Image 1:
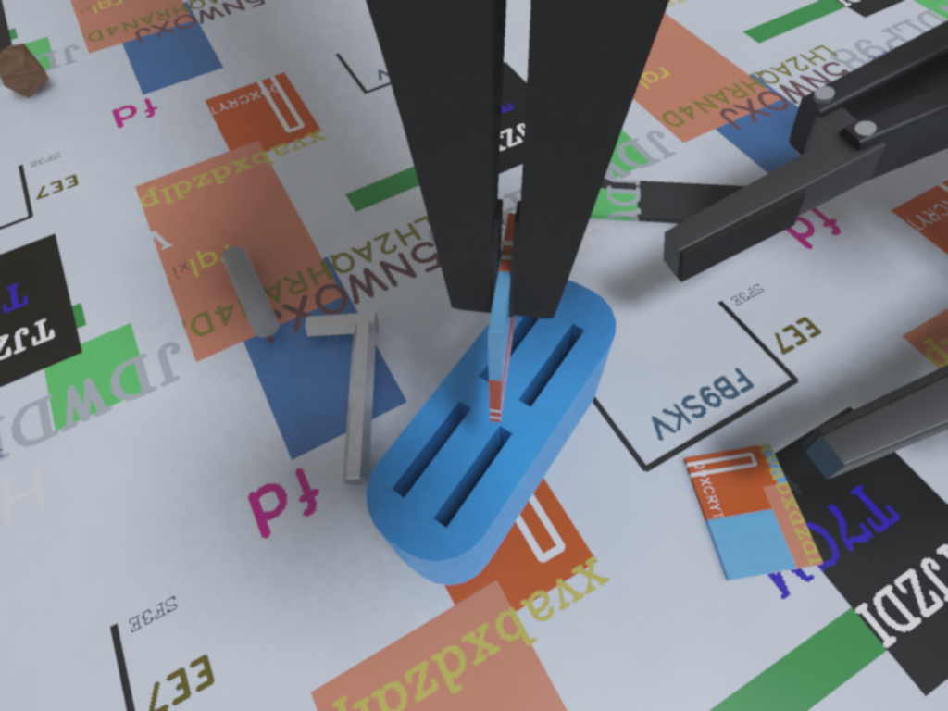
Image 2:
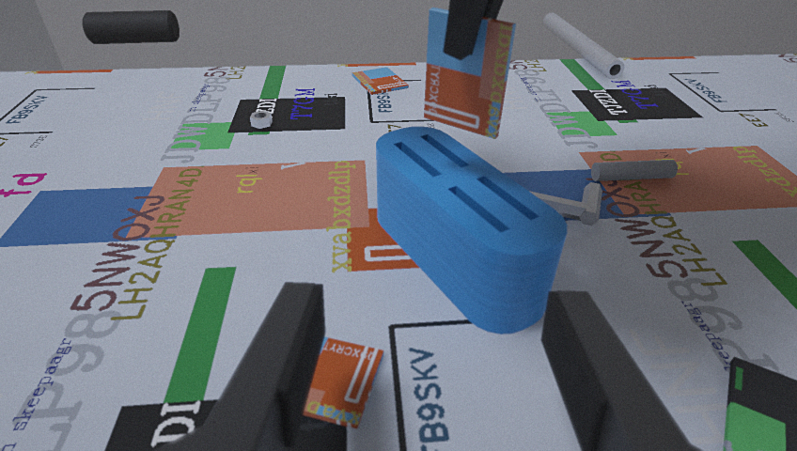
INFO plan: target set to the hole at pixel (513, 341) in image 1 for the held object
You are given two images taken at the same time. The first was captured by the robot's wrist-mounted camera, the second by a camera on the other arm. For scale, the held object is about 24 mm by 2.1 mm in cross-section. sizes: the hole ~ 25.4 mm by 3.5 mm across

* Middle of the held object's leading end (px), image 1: (502, 368)
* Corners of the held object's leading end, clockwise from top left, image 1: (505, 320), (514, 321), (500, 423), (489, 421)
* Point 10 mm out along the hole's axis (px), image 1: (513, 319)
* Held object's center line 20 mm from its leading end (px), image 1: (504, 312)
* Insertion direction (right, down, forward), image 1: [0.04, 0.50, 0.86]
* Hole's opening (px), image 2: (506, 196)
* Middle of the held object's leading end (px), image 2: (459, 127)
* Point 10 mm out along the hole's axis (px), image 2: (511, 168)
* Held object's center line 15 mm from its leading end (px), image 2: (464, 78)
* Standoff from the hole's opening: 18 mm
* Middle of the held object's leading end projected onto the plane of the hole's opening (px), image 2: (455, 178)
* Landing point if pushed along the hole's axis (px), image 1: (502, 406)
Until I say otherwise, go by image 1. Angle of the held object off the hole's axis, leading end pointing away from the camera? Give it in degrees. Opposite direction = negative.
-1
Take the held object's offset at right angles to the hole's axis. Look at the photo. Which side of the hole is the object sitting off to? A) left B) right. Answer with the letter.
A
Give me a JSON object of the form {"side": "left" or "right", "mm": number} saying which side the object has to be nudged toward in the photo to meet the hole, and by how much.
{"side": "right", "mm": 2}
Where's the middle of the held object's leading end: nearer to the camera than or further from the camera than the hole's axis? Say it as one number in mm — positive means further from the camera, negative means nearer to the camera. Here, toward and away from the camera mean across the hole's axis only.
-18
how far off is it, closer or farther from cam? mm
closer, 18 mm
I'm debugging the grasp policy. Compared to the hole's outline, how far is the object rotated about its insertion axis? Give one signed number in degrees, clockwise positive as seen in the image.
-26°
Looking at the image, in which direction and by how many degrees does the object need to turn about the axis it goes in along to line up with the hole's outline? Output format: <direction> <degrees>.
clockwise 26
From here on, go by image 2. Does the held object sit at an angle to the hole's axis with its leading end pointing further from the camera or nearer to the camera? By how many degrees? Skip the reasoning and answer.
Further, 1 degree
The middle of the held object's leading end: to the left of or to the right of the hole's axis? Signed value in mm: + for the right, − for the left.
-17
